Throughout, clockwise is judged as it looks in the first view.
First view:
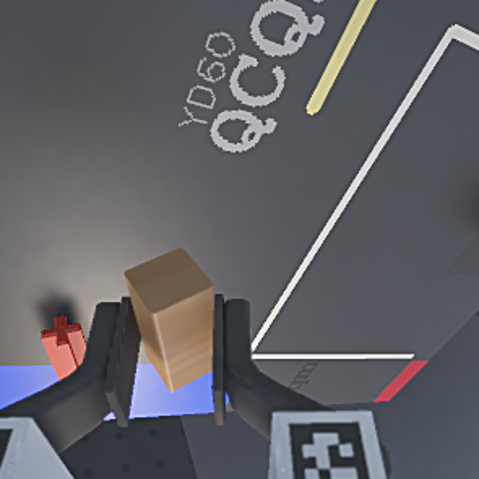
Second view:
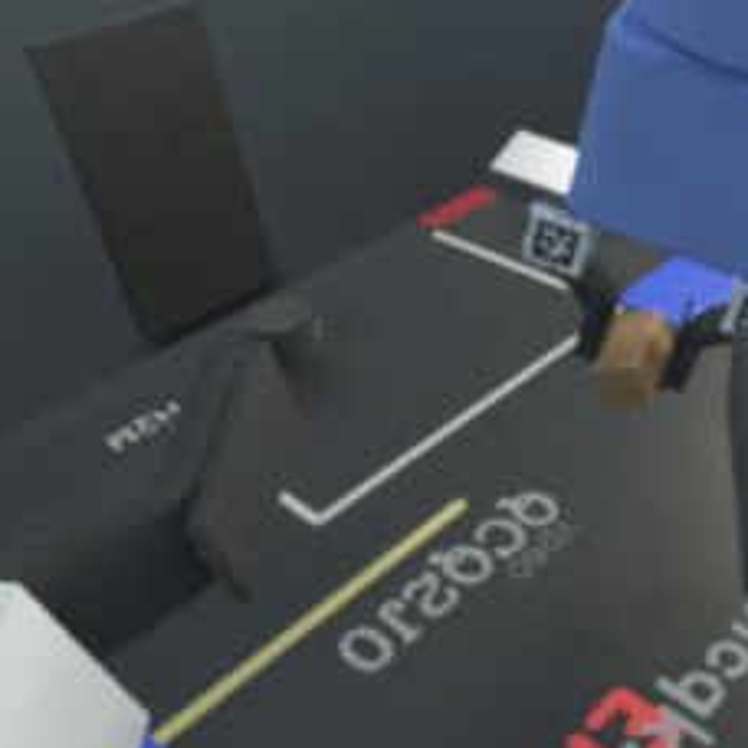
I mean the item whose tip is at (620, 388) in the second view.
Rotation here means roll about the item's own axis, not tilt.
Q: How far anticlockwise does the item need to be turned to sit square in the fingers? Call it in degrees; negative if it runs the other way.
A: -31.9
